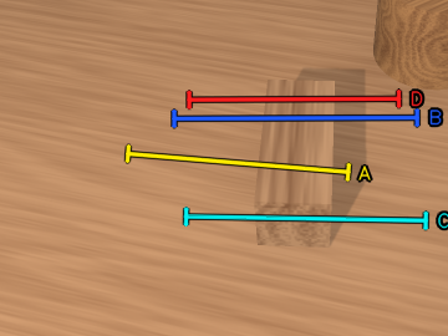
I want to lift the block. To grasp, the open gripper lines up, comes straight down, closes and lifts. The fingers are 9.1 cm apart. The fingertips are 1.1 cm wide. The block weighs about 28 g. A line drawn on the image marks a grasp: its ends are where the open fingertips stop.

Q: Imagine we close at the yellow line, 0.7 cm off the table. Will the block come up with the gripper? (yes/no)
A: yes
